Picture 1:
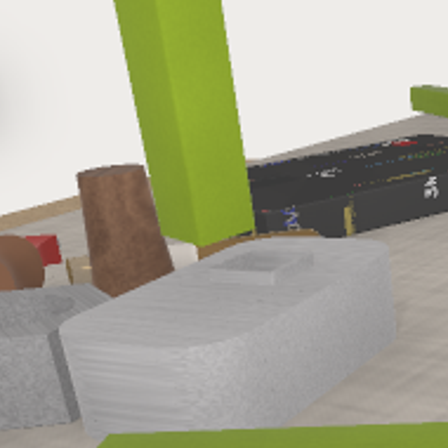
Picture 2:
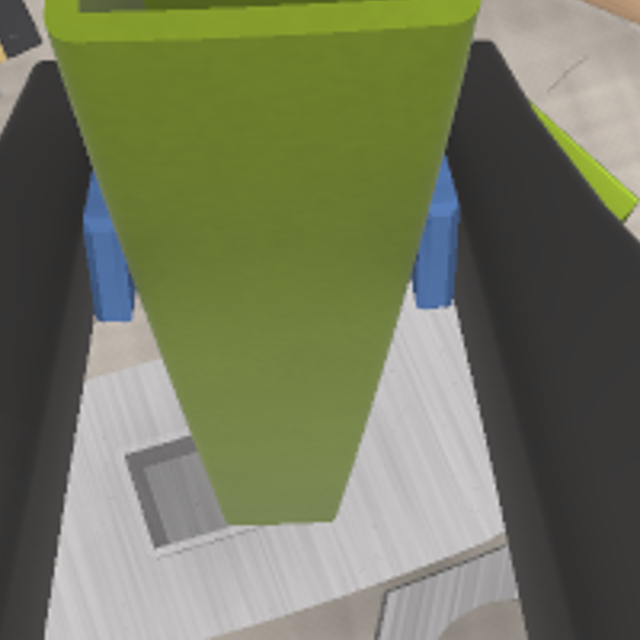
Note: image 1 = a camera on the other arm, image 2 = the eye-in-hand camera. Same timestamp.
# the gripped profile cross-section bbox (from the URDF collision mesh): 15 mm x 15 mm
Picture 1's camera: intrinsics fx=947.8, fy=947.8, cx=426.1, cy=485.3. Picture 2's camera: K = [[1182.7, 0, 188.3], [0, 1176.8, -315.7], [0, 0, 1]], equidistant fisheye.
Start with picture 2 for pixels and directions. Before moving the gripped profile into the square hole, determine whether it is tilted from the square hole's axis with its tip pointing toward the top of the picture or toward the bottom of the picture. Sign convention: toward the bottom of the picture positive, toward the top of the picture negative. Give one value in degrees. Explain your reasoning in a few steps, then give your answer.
Tip at [279, 473]
50 mm back along its center line: [277, 397]
If it were straight, that would be at [257, 430]
The difference has a component of 32.9 px toward the top of the picture
At about 9.45 px/mm, that's 32.9 / 9.45 = 3.5 mm
Its back end leans asin(3.5 / 50) = 4° that way, so its tip points toward the bottom of the picture
=> +4
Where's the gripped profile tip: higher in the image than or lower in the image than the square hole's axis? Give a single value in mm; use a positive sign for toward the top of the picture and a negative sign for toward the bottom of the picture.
+0.8
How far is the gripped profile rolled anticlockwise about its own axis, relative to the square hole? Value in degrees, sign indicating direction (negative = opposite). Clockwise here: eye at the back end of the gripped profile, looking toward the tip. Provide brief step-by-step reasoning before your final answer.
Across its tip, its midline runs from [224, 475] to [335, 470]
Matched to the square hole, that would run from [226, 490] to [331, 456]
So it's rolled about 17° clockwise
=> -17
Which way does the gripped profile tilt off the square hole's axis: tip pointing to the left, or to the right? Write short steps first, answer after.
Tip at [279, 473]
50 mm back along its center line: [277, 397]
If it were straight, that would be at [257, 430]
The difference has a component of 20.5 px to the right
At about 10.22 px/mm, that's 20.5 / 10.22 = 2.0 mm
Its back end leans asin(2.0 / 50) = 2° that way, so its tip points to the left
=> left
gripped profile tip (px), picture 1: [208, 231]
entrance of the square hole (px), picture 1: [261, 260]
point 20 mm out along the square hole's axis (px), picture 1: [247, 170]
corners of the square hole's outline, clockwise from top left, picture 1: [214, 268], [252, 250], [307, 252], [271, 271]
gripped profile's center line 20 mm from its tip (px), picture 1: [191, 134]
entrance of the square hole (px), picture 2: [189, 487]
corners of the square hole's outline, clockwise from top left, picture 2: [123, 454], [224, 424], [257, 518], [154, 549]
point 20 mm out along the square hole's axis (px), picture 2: [172, 475]
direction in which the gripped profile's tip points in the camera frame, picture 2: [0.07, 0.74, 0.67]
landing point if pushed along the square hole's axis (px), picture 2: [282, 479]
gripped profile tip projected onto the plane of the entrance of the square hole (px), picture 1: [216, 275]
